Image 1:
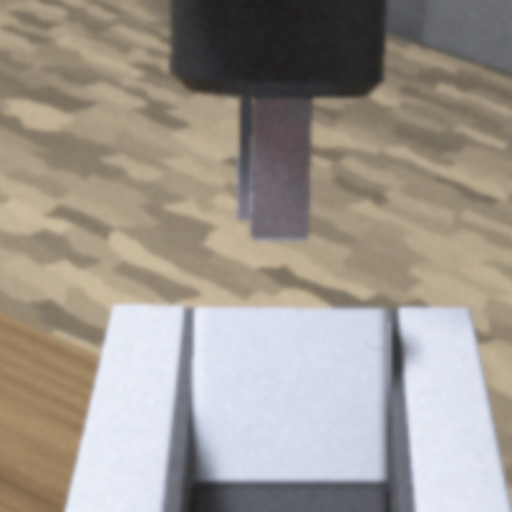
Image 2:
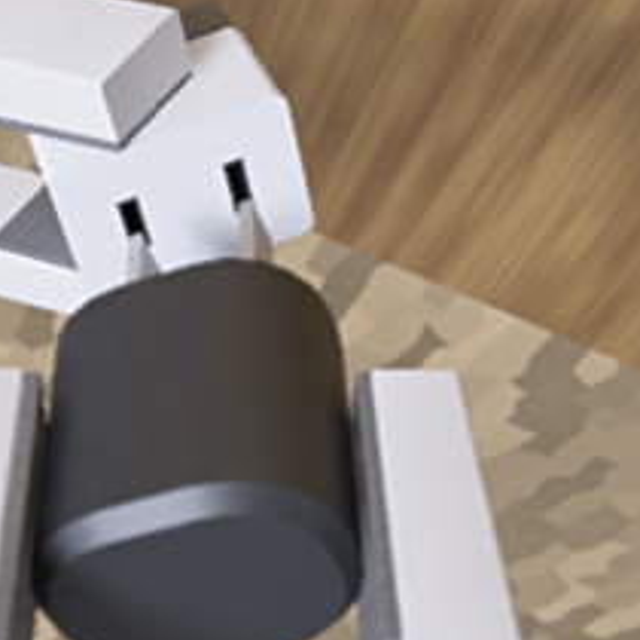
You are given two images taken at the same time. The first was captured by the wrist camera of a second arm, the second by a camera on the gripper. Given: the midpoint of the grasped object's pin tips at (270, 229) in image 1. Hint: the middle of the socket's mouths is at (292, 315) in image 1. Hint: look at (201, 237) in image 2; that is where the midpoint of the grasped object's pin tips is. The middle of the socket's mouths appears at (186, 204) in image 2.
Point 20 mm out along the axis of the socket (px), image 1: (294, 141)
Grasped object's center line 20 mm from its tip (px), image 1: (275, 53)
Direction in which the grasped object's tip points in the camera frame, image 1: [-0.03, 0.99, 0.11]
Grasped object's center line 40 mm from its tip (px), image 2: (198, 544)
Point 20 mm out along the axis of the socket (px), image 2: (239, 311)
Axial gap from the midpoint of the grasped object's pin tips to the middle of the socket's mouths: 9.7 mm
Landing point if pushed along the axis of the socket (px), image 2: (177, 188)
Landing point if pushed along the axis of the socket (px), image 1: (269, 315)
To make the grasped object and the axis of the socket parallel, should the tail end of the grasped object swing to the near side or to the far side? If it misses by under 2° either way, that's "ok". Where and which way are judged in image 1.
Far side
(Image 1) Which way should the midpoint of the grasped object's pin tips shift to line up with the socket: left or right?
Right
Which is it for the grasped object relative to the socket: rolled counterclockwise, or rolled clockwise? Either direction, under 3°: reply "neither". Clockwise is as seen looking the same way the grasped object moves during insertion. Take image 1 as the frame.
Counterclockwise
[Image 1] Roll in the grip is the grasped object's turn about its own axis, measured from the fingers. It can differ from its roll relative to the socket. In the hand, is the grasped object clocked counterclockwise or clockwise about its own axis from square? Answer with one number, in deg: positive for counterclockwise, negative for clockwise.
22
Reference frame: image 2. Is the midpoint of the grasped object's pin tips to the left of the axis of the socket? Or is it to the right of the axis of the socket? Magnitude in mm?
Left, 0.2 mm
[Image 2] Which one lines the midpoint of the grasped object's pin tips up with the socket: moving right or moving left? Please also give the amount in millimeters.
Right, 0.2 mm
